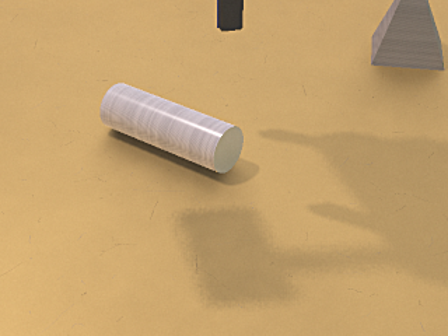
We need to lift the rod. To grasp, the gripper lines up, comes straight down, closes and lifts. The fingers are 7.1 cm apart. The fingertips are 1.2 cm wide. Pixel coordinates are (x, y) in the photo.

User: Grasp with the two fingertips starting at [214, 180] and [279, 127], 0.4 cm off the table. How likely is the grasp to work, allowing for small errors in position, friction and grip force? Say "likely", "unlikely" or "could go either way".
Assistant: could go either way
